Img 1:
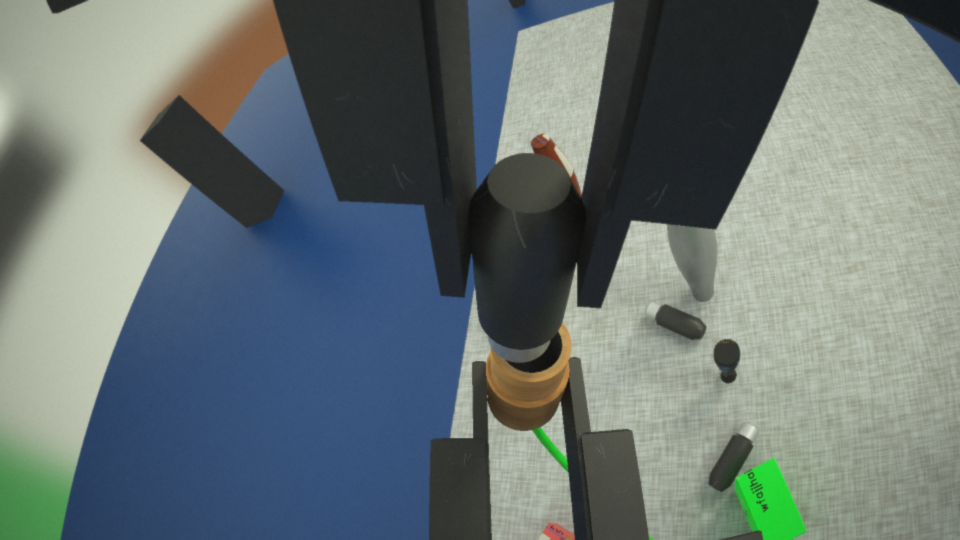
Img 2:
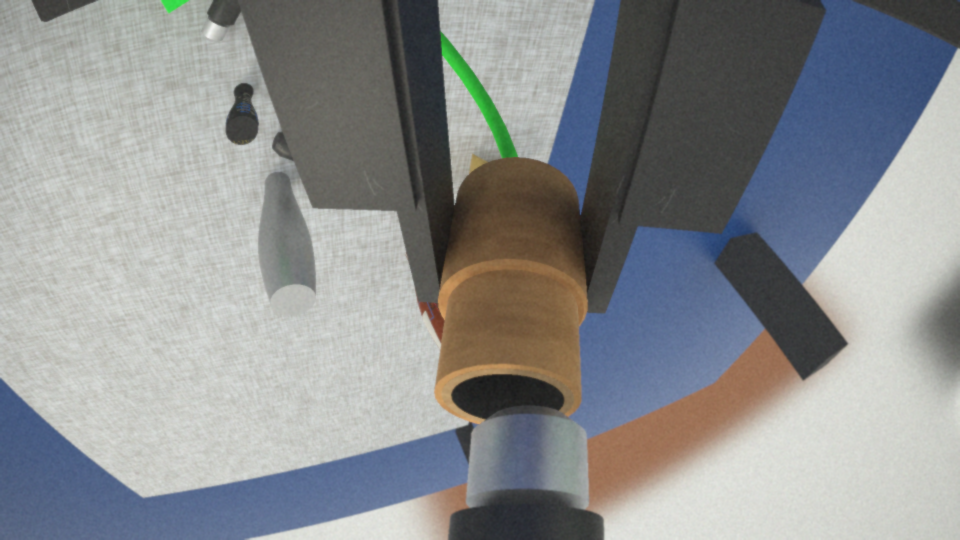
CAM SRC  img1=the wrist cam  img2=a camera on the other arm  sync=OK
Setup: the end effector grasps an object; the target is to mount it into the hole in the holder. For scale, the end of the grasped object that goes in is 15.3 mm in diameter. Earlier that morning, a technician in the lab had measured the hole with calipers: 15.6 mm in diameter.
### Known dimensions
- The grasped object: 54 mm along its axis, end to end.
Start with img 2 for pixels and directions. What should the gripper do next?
Move the object 3 mm left and 1 mm toward the camera. Then guide it straight in.
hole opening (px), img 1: (531, 343)
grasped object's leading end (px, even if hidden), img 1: (519, 336)
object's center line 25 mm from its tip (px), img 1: (522, 283)
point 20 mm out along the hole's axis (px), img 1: (536, 303)
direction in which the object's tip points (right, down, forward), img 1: [0.02, 0.53, 0.85]
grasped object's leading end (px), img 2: (529, 422)
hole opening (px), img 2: (507, 400)
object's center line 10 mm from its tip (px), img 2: (527, 492)
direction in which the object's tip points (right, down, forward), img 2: [0.06, -0.75, 0.66]
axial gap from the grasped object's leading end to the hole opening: 3 mm
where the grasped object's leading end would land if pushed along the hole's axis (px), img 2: (530, 403)
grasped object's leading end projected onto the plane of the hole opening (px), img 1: (518, 342)
